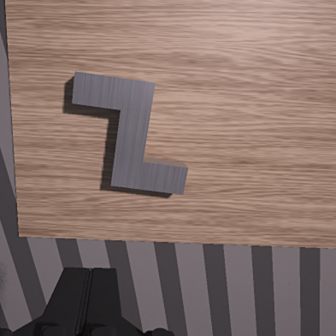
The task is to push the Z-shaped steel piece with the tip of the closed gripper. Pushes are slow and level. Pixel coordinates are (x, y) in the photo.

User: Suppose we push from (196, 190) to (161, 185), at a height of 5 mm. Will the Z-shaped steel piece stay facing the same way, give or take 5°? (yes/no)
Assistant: no
